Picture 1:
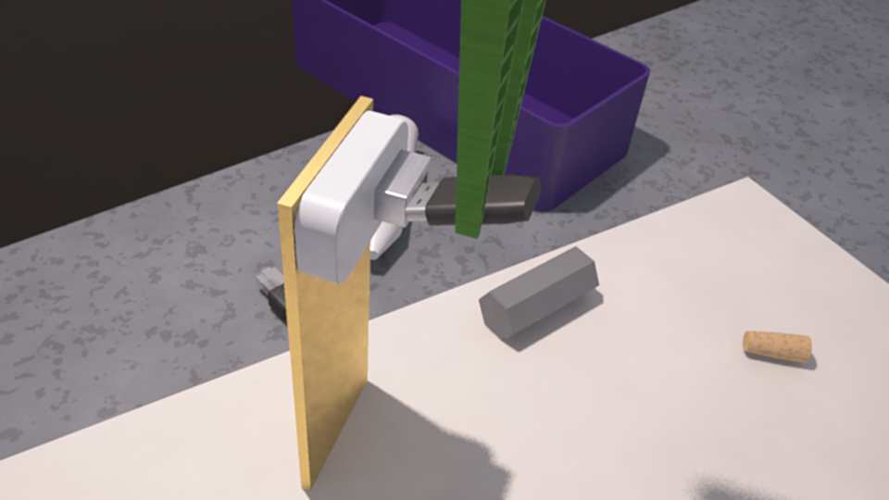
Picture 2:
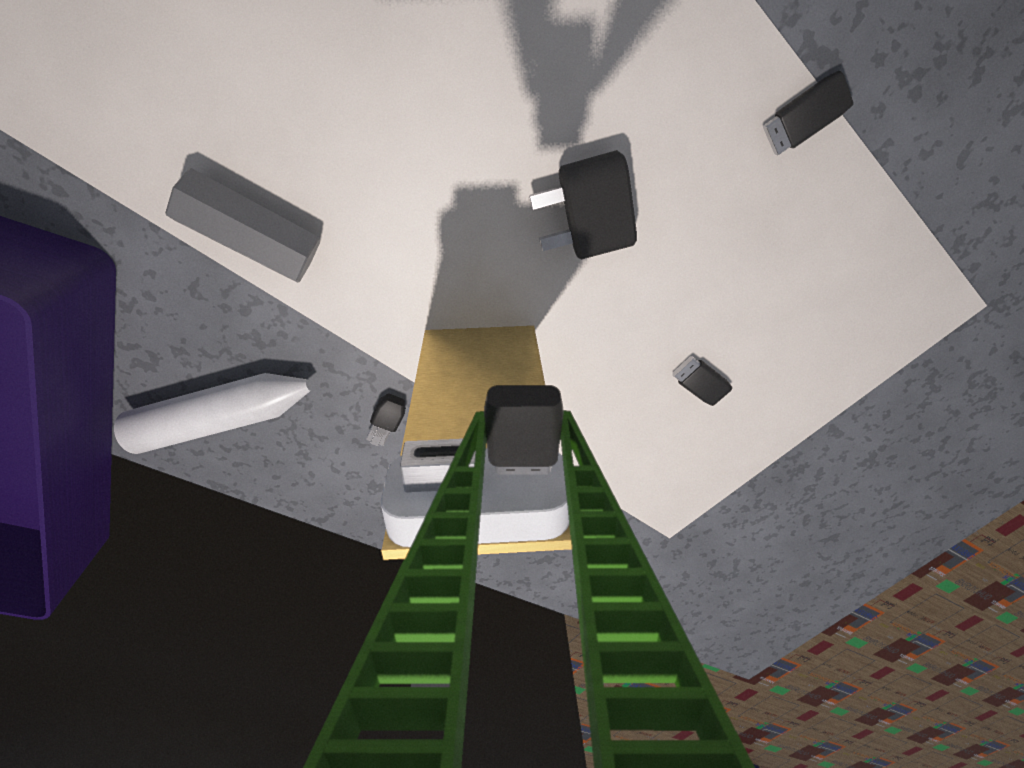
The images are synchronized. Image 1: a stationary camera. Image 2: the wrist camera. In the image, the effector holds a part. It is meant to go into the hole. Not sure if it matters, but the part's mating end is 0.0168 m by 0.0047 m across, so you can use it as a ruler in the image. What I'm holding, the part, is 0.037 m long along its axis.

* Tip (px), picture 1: [415, 201]
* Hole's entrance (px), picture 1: [418, 192]
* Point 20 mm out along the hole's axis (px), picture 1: [473, 207]
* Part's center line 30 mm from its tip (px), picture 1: [508, 198]
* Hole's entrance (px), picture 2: [439, 451]
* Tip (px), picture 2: [522, 468]
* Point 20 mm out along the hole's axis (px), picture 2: [433, 402]
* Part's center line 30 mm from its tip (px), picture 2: [523, 412]
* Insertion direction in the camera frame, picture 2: [0.02, 0.84, 0.54]
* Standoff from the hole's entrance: 7.6 mm
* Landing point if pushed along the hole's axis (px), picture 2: [523, 486]
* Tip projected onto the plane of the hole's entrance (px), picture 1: [392, 195]

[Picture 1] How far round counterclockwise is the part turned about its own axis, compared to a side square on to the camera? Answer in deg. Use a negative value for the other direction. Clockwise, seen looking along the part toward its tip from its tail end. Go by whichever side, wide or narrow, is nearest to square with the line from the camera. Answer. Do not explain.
32

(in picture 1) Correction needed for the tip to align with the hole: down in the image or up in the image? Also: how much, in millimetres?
Up, 3.3 mm

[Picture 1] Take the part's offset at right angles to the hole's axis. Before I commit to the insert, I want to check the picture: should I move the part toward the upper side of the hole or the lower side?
Move it toward the upper side in the picture.

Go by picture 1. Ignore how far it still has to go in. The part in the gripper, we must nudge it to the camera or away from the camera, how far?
Away from the camera, 32.4 mm.

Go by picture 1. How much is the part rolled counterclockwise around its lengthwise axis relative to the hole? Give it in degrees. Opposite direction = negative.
-3

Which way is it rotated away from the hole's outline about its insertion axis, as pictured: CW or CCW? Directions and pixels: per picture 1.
CW

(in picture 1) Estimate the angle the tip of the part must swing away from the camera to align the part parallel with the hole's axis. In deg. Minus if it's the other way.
-13

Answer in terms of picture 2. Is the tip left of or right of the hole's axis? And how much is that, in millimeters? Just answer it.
Right, 25.7 mm
